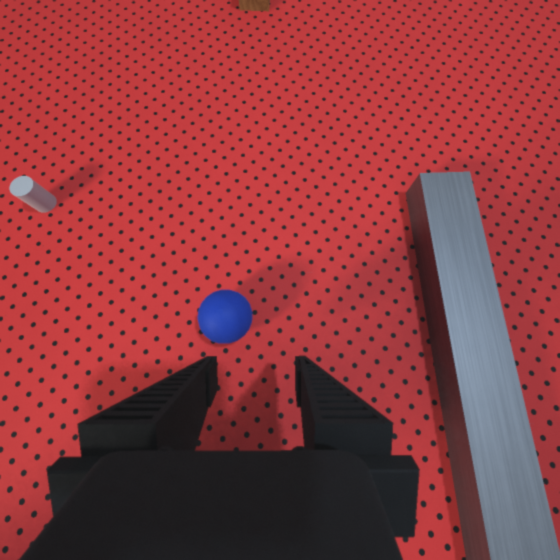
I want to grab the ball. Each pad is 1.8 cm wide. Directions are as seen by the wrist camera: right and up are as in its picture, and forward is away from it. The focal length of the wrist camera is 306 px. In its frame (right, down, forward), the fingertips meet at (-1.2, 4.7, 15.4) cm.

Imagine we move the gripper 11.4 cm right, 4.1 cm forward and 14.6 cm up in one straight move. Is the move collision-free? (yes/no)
yes

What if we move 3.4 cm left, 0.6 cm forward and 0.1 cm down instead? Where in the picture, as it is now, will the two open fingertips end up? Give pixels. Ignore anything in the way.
(155, 371) and (229, 371)

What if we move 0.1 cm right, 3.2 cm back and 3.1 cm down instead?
(204, 473) and (302, 473)
